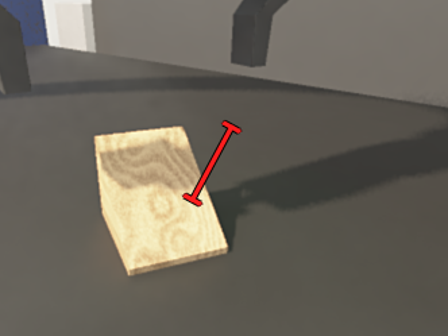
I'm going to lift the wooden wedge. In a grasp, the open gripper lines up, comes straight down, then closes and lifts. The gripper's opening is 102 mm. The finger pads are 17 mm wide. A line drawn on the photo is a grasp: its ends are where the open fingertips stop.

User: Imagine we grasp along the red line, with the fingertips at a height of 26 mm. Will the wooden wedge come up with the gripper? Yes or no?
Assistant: No
